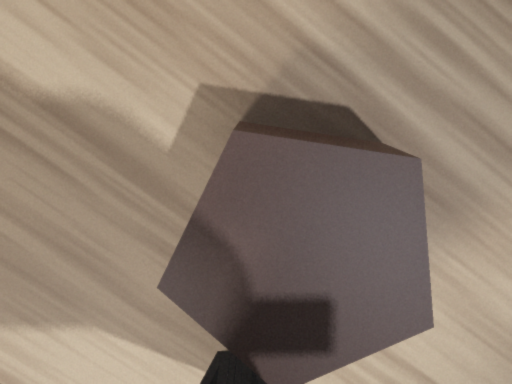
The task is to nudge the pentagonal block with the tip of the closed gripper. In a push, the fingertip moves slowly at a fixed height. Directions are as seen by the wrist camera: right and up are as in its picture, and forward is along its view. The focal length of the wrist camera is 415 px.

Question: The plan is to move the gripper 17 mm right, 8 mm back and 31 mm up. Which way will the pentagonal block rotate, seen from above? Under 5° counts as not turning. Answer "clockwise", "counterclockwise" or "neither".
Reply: counterclockwise
